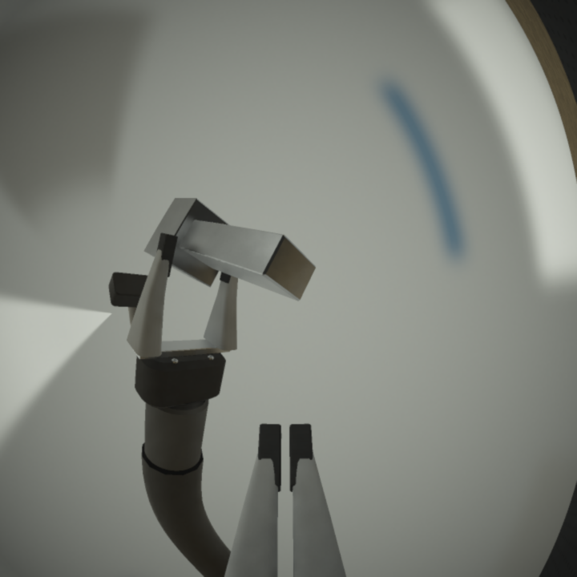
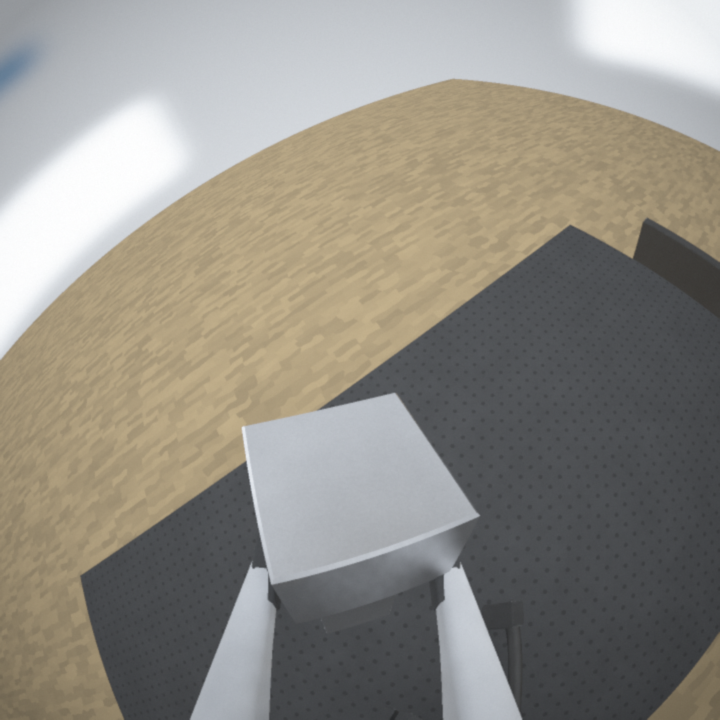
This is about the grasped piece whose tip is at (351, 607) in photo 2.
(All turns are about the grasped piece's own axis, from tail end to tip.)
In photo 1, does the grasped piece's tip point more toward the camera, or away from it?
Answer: toward
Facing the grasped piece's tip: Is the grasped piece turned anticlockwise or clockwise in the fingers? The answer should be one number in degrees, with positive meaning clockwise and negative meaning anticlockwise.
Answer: +19
